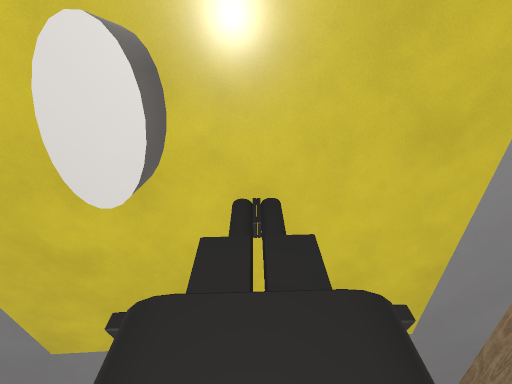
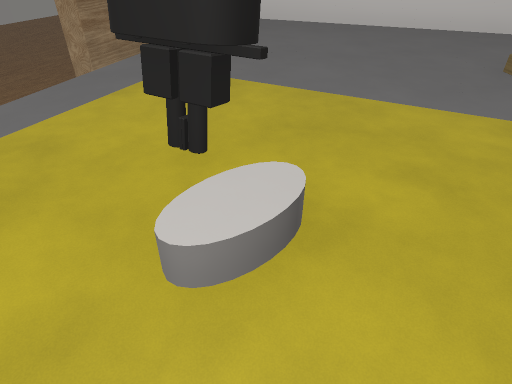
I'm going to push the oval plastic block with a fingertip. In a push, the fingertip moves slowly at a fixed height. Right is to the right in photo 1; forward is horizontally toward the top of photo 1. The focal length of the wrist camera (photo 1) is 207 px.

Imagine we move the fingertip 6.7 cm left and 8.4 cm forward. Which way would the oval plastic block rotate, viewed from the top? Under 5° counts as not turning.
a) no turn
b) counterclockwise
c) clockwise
b

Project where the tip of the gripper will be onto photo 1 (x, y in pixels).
(96, 37)
